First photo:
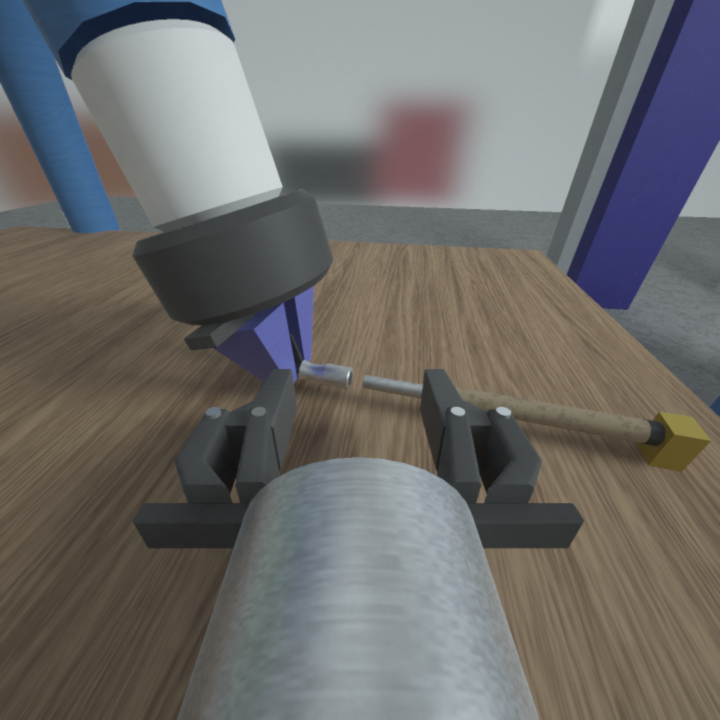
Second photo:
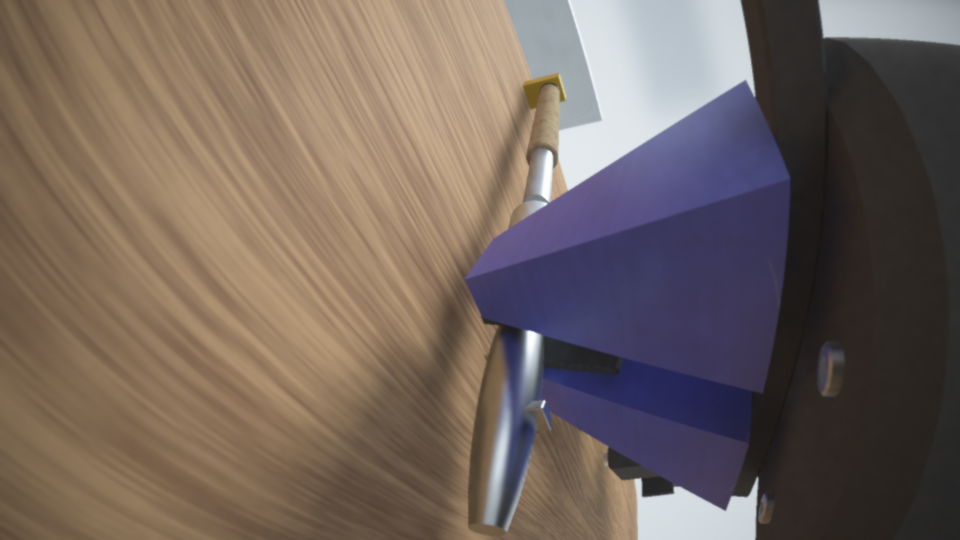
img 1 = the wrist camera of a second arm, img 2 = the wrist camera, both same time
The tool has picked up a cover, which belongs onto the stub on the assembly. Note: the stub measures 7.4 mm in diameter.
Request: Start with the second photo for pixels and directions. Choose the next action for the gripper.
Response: It's lined up and straight, so push it straight on.

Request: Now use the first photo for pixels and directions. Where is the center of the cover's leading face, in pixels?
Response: [350, 378]

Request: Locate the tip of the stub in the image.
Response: [364, 381]

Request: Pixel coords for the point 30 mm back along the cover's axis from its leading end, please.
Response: [299, 369]

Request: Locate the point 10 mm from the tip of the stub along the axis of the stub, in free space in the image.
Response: [347, 378]

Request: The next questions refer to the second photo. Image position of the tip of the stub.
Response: [535, 206]

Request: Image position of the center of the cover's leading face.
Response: [534, 222]

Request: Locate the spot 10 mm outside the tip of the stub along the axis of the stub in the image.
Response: [533, 226]

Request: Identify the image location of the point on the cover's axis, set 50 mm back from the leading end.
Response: [511, 385]

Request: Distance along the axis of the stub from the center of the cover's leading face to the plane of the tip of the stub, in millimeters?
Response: 8.1 mm

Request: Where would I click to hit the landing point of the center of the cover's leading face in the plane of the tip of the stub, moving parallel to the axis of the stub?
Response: [536, 206]

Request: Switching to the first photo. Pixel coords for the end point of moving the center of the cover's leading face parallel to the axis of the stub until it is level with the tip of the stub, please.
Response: [364, 381]

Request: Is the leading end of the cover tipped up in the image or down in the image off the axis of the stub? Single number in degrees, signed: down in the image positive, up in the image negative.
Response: 0
